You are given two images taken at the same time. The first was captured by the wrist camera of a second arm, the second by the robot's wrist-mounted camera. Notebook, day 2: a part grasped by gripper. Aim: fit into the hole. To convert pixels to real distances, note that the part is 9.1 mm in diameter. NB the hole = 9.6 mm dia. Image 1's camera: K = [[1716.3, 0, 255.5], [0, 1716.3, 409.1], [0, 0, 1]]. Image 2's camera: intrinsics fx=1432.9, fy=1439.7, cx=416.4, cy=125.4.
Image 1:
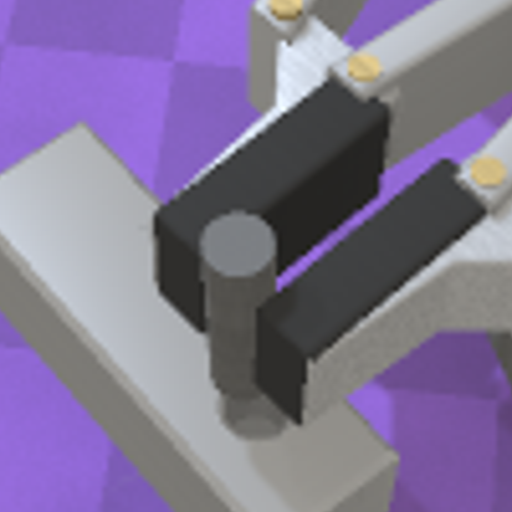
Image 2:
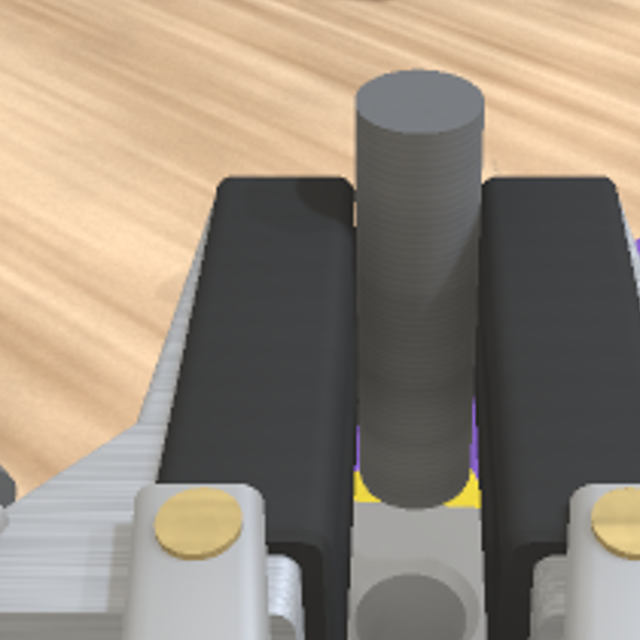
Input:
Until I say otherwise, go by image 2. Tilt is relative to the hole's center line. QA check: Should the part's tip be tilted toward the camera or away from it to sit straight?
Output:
The tip should be tilted 2° away from the camera.
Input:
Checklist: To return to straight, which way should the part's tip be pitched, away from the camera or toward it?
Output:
The tip should be pitched 2° away from the camera.
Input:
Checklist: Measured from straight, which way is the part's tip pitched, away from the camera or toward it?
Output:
The tip is pitched 2° toward the camera.
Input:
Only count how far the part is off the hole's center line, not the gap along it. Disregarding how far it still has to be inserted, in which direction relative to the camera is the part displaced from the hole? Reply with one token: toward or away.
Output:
away
